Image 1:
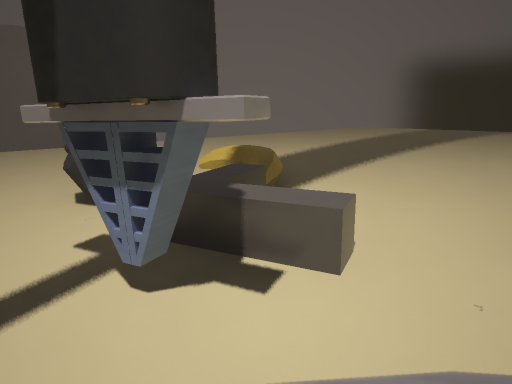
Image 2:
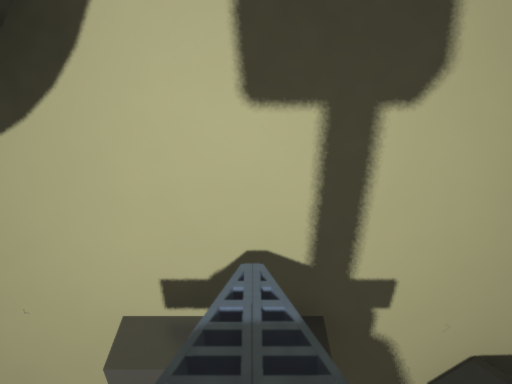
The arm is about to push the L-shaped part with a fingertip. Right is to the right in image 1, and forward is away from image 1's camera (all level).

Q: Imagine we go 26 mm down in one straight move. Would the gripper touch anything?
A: Yes
